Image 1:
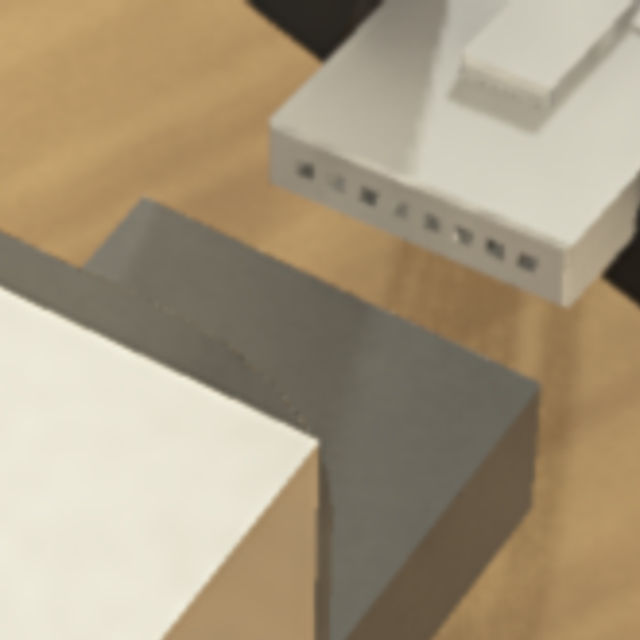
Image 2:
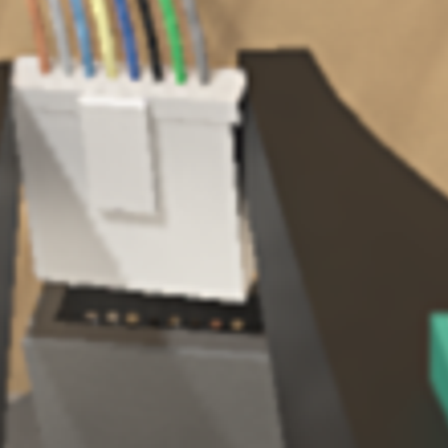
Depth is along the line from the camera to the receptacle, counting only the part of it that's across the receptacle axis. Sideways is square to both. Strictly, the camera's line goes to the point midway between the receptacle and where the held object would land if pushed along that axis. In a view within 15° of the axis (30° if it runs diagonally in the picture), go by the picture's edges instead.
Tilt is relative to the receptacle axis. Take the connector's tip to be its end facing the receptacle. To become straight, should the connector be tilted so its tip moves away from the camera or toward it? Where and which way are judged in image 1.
It should be tilted so its tip moves away from the camera.
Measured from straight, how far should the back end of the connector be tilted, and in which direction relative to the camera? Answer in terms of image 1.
6°, toward the camera
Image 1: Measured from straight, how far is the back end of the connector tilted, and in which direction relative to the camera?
6°, away from the camera
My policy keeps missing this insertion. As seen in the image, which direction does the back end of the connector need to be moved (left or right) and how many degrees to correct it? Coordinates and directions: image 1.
Left, 3 degrees
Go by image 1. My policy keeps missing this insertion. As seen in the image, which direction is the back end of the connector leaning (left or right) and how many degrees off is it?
Right, 3 degrees
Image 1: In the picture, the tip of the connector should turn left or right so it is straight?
right
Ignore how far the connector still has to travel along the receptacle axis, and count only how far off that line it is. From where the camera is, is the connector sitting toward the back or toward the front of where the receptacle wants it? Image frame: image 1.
front
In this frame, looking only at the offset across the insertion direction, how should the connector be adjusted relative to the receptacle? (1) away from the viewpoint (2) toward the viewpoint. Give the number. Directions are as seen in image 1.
1
